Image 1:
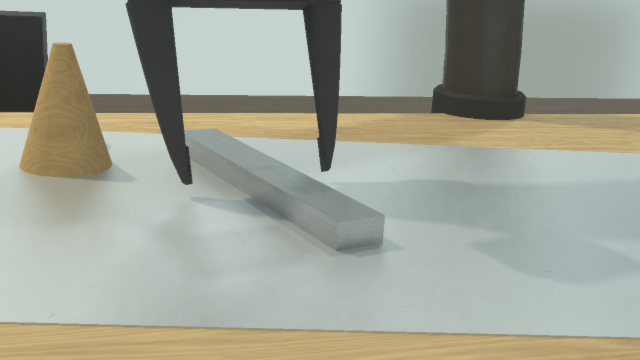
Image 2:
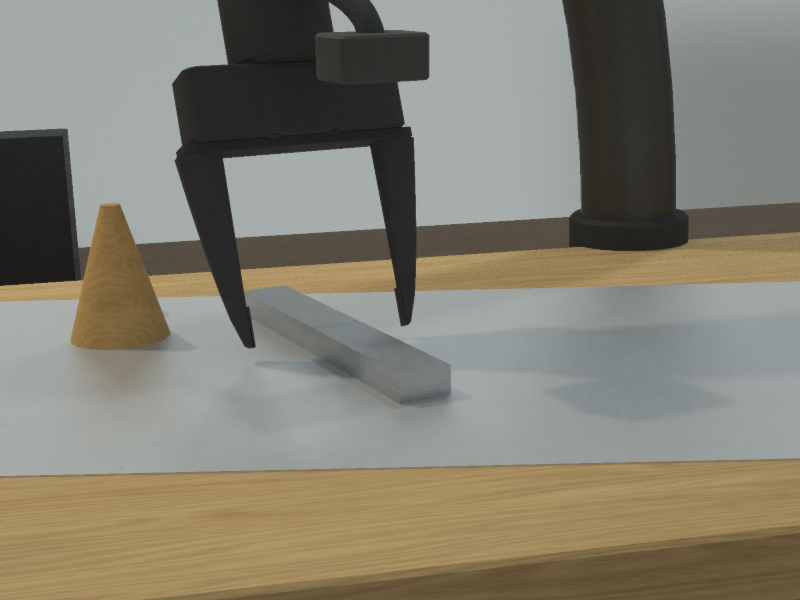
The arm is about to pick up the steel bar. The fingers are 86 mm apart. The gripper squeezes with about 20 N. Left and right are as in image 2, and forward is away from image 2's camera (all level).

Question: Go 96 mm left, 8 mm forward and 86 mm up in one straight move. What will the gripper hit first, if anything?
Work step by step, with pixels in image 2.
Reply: Path of the gripper's tip: (330, 336) to (143, 182)
Height above the table: 7 mm to 93 mm
Nothing is in the way.
Answer: Nothing
